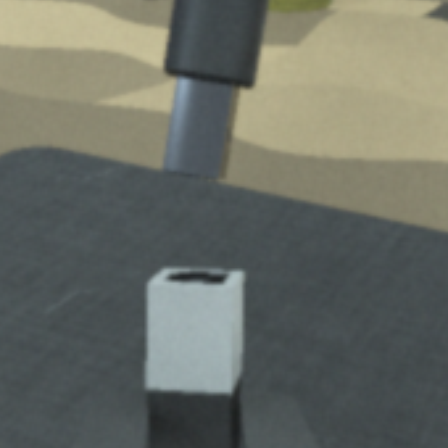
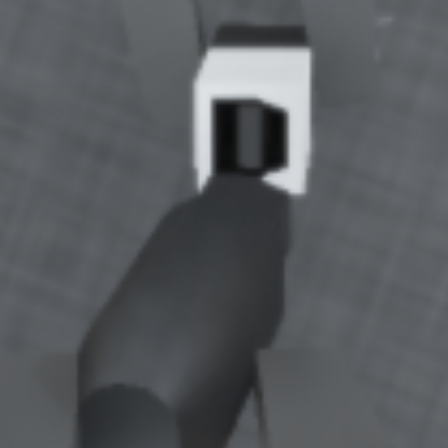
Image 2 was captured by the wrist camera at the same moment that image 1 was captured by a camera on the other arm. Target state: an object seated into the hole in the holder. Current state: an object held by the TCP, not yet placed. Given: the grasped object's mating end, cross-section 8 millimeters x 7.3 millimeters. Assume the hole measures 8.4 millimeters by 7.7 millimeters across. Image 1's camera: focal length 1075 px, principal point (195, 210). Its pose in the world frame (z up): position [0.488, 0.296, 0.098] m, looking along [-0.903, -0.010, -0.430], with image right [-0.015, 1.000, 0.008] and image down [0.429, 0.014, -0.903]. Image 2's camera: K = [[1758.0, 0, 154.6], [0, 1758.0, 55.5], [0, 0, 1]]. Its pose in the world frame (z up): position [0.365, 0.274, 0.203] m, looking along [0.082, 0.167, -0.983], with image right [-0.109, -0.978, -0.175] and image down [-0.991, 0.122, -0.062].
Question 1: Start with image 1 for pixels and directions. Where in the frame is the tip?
(193, 175)
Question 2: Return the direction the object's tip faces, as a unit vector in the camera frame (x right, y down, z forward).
[-0.16, 0.98, 0.07]
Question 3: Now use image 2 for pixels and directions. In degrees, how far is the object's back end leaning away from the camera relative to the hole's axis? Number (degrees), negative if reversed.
5.4
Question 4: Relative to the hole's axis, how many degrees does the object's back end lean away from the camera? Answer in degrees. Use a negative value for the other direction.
5.4
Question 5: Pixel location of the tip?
(251, 215)
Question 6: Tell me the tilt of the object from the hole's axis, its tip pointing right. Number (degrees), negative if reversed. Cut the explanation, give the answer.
6.9
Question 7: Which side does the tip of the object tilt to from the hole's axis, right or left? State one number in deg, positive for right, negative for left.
6.9
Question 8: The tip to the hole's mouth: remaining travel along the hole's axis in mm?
12.5 mm
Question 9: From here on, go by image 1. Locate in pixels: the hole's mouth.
(197, 277)
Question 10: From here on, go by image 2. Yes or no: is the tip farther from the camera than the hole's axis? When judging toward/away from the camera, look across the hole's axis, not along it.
Yes
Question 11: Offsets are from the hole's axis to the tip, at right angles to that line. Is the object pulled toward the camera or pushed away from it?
pushed
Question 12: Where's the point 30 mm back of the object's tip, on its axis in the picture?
(165, 373)
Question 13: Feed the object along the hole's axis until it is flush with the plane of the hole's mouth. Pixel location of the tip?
(261, 171)
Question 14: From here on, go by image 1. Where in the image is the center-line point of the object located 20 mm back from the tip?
(219, 18)
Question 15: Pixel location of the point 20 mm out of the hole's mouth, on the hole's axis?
(199, 117)
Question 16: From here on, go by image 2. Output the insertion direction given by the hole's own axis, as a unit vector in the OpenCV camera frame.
[0.13, -0.26, 0.96]
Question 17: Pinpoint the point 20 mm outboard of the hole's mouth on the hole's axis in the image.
(231, 208)
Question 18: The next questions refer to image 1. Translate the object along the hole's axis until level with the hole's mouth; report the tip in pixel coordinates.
(192, 272)
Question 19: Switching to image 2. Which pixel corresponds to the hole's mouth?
(249, 138)
